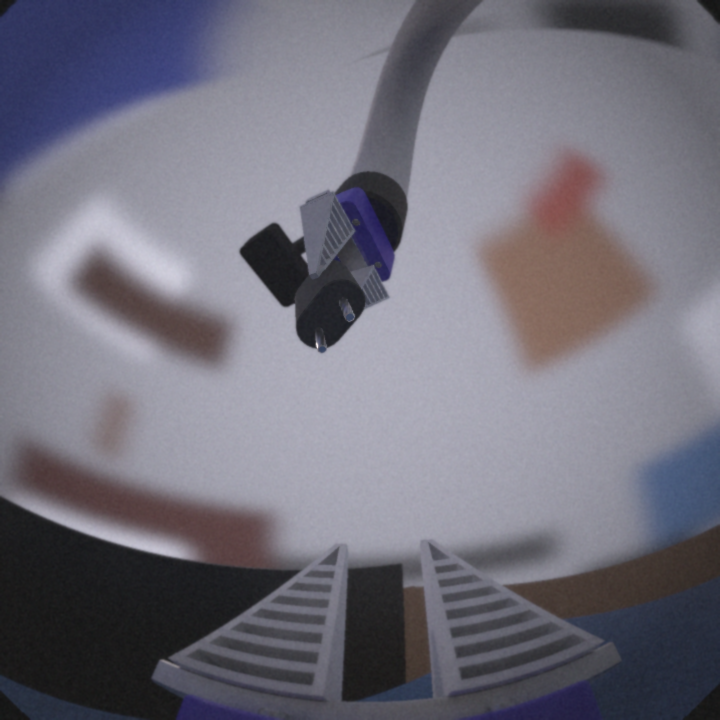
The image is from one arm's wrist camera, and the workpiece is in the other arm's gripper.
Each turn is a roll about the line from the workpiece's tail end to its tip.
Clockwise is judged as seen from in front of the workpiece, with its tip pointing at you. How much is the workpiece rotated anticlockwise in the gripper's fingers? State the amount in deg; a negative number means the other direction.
+21
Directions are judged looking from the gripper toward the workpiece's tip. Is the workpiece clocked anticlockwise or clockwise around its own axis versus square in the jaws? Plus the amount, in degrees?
Clockwise, 21°
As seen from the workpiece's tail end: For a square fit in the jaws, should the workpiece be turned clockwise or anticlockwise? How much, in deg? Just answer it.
Anticlockwise, 21°
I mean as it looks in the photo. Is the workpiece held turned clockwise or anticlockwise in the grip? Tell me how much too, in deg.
Anticlockwise, 21°
